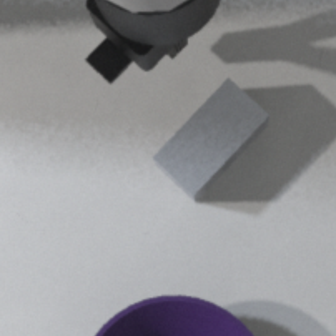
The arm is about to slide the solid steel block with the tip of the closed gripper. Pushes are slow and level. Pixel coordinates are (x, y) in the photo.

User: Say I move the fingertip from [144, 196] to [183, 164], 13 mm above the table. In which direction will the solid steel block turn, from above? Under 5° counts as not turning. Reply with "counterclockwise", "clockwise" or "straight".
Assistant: straight
